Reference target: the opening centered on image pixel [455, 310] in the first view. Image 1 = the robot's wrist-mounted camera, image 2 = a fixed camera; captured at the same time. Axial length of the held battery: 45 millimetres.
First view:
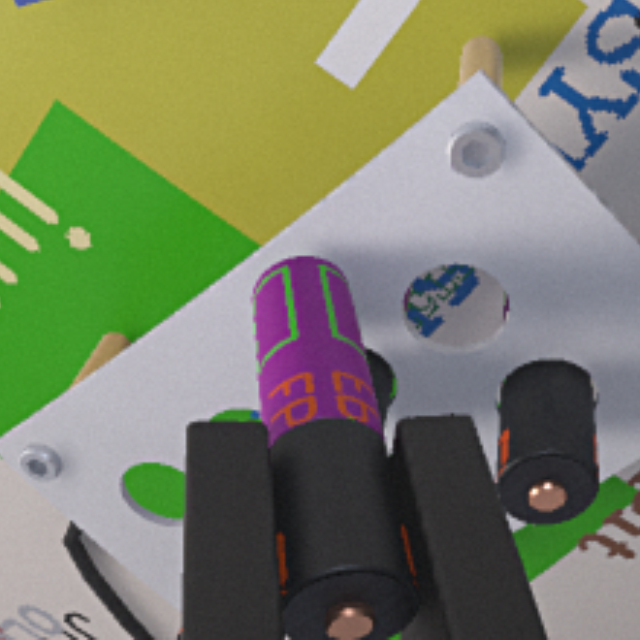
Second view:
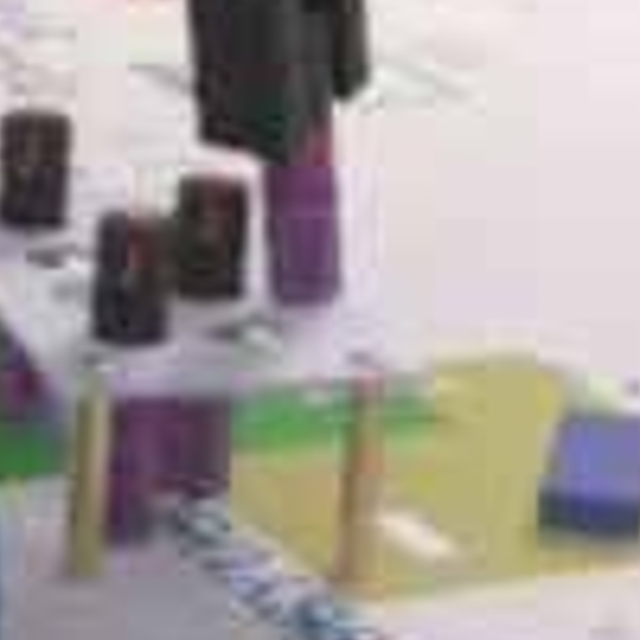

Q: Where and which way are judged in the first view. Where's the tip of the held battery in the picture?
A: [301, 295]
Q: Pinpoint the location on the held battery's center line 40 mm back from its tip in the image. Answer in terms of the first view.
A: [343, 575]
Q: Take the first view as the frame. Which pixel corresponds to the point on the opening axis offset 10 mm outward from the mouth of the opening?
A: [449, 364]
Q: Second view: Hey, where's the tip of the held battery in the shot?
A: [305, 289]
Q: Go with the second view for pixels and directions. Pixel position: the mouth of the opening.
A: [243, 329]
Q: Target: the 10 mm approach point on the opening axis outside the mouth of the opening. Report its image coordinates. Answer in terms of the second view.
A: [249, 258]
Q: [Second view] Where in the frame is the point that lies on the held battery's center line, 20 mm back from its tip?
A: [297, 162]
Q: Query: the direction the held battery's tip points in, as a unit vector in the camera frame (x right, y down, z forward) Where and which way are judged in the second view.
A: [0.08, 0.81, 0.59]
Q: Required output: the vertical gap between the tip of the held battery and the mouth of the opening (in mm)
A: 1.4 mm
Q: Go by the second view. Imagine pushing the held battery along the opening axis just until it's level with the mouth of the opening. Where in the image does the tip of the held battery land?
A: [304, 299]
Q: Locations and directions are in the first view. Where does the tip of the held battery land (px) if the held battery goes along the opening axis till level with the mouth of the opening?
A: [303, 288]
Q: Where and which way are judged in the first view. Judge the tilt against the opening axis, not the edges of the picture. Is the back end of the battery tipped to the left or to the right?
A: right
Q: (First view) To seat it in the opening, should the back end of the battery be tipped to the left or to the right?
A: left
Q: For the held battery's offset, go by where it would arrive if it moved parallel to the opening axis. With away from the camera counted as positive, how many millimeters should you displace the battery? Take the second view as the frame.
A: -14.6 mm
